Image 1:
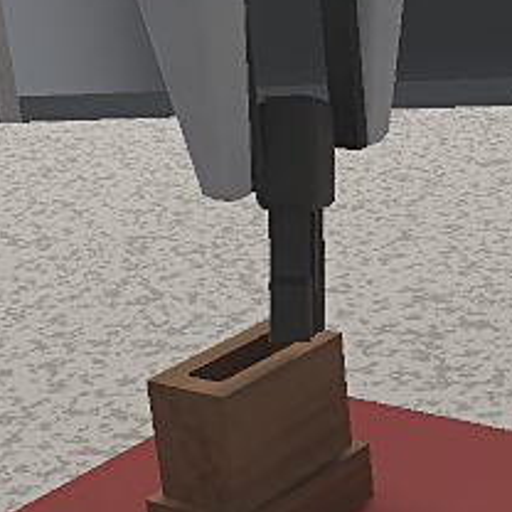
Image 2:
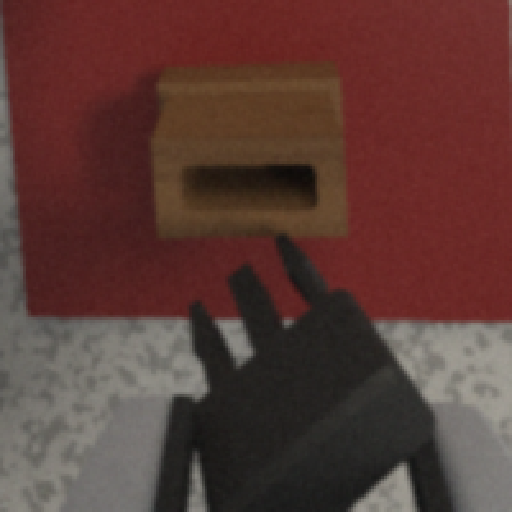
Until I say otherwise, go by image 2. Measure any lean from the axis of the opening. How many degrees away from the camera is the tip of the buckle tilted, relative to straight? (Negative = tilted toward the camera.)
6.6°
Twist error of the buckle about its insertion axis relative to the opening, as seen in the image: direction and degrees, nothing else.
counterclockwise 30.9°
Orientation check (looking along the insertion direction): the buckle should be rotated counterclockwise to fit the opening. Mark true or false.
False
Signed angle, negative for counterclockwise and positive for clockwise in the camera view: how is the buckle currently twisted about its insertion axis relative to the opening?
-30.9°
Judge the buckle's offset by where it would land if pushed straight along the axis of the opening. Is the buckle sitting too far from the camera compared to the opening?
Yes
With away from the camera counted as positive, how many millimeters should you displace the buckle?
-12 mm
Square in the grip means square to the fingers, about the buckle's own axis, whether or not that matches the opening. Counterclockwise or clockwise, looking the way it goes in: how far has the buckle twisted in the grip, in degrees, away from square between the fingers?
counterclockwise, 31.6 degrees
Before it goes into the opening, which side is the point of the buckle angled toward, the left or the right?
It's angled toward the left.
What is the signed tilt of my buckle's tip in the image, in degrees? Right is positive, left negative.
-13.8°
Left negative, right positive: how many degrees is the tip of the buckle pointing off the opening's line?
-13.8°
